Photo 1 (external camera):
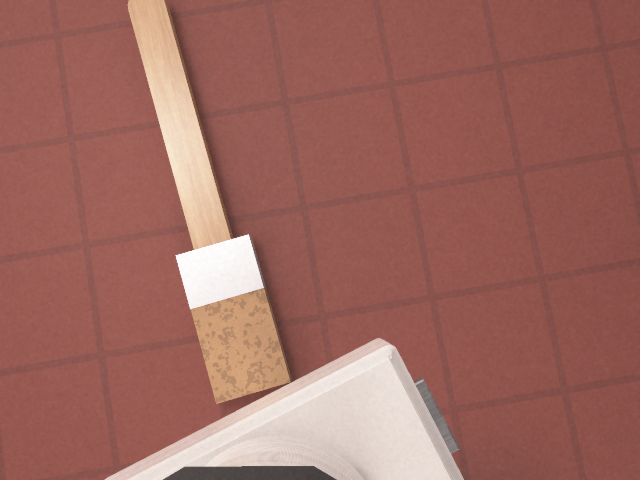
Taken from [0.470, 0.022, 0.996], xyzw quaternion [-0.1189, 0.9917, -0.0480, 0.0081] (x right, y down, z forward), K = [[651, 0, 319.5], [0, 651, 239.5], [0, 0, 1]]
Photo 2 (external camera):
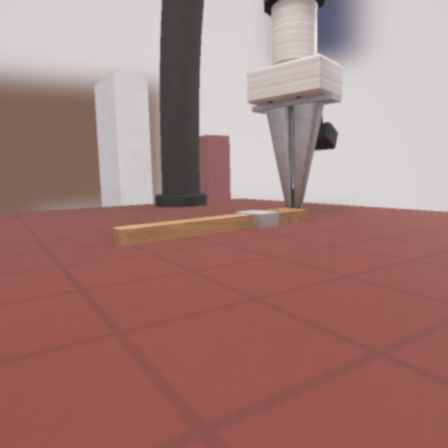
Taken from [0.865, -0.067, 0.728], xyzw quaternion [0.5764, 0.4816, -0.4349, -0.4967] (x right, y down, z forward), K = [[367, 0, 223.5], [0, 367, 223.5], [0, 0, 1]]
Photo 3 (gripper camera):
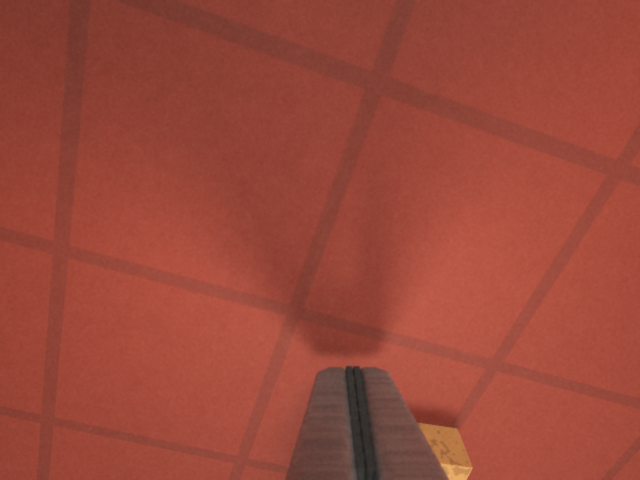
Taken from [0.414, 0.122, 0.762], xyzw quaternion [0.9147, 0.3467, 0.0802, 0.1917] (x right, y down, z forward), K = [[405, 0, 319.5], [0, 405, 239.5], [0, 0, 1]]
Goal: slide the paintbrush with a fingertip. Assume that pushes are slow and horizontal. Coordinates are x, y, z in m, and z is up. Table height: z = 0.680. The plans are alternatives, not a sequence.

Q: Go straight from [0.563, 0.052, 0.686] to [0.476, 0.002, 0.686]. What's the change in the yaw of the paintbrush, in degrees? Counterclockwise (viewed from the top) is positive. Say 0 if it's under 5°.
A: 37

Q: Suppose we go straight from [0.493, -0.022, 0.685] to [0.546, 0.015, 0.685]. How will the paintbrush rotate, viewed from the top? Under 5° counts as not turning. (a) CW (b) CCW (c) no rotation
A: a

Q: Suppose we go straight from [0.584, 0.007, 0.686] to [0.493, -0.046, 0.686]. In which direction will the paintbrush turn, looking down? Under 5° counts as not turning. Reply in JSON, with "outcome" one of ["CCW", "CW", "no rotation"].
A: {"outcome": "CW"}

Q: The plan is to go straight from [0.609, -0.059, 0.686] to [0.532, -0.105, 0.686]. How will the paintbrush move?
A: It slides, and turns clockwise by about 30° (seen from above).

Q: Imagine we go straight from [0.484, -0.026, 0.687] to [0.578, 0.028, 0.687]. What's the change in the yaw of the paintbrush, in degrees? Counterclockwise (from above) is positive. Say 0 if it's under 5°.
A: -32

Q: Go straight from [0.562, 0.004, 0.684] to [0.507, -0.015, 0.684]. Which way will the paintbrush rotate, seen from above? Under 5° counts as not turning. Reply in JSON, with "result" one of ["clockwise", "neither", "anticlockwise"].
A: {"result": "clockwise"}

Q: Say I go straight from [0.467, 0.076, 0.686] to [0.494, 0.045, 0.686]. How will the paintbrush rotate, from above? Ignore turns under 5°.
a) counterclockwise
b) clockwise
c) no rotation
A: c
